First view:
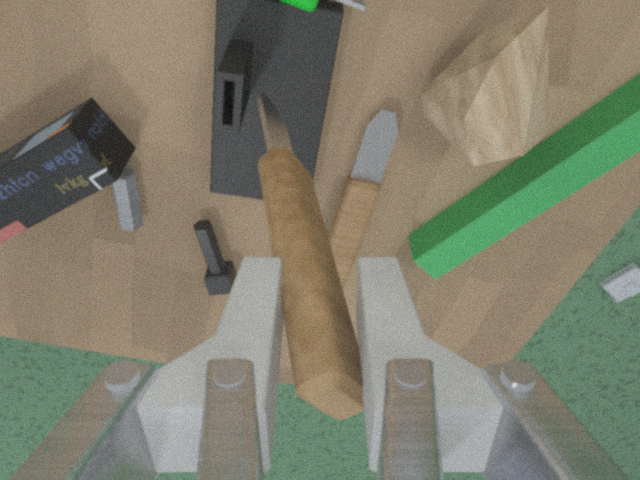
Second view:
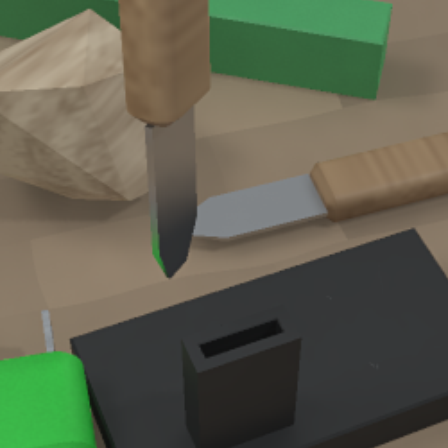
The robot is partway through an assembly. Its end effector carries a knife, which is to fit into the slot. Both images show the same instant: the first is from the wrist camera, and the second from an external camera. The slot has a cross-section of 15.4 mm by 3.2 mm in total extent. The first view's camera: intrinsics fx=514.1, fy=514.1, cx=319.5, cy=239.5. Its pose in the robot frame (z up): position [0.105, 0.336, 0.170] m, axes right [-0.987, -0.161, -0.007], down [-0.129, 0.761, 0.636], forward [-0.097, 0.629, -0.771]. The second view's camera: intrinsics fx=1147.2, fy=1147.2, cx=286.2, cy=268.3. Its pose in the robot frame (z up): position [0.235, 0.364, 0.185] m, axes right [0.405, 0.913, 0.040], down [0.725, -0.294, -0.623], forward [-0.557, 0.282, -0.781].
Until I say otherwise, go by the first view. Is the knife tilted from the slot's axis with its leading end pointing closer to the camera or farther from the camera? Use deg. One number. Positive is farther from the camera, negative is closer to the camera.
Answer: -2
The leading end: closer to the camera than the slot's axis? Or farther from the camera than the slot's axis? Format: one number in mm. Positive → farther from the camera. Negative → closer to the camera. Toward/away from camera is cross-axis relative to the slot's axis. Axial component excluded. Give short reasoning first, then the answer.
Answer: The first view: leading end at [269, 99], slot at [228, 103]
The second view: leading end at [176, 269], slot at [241, 337]
Let g be the gap along the axis, d the offset away from the first view's camera, and s the offset to the right in the first view
s ≈ 11.8 mm
In the first view it looks -5.5 mm out along the axis: 0.45 g + 0.89 d - 0.07 s = -5.5
In the second view it looks -11.9 mm across the axis (right is positive): 0.97 d - 0.24 s = -11.9
Solving: g = 8.1 mm, d = -9.3 mm
=> -9.3
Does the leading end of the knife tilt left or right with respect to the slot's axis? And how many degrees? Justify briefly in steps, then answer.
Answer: Leading end at [269, 99]
50 mm back along its center line: [293, 208]
If it were straight, that would be at [251, 192]
The difference has a component of 45.8 px right
At about 4.26 px/mm, that's 45.8 / 4.26 = 10.8 mm
Its back end leans asin(10.8 / 50) = 12° that way, so its leading end points left
=> 12° left
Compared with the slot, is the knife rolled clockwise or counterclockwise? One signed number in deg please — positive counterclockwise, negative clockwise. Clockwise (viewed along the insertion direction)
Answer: 40
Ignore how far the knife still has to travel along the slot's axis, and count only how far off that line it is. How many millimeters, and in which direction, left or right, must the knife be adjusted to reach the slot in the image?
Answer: 11.8 mm, left
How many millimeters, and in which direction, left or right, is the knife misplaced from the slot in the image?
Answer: 11.8 mm, right
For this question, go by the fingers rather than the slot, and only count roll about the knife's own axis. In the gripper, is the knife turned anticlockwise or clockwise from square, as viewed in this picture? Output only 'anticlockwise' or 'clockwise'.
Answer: anticlockwise
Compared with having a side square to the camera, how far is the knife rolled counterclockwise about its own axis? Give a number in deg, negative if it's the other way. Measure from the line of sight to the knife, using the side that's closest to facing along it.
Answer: 23
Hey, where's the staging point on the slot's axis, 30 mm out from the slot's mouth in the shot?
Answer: [212, 150]
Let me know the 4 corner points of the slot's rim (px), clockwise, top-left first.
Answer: [224, 80], [234, 82], [232, 125], [222, 124]
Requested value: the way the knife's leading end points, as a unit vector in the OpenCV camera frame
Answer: [-0.18, -0.70, 0.69]
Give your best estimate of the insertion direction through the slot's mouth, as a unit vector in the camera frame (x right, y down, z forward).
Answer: [0.01, -0.64, 0.77]
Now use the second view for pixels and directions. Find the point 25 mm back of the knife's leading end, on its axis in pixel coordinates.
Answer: [171, 153]
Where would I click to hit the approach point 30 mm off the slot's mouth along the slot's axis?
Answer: [243, 231]
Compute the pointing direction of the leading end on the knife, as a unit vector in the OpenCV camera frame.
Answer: [-0.02, 0.78, 0.63]
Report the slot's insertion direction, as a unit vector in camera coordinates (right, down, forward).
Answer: [-0.04, 0.62, 0.78]
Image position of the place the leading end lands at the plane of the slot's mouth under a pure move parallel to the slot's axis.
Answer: [178, 296]
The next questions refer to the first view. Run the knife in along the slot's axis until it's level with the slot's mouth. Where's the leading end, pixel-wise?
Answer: [271, 89]
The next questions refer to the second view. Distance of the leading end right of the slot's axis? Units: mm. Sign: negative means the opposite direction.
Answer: -11.5
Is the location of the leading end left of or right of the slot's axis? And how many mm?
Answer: 11.5 mm left
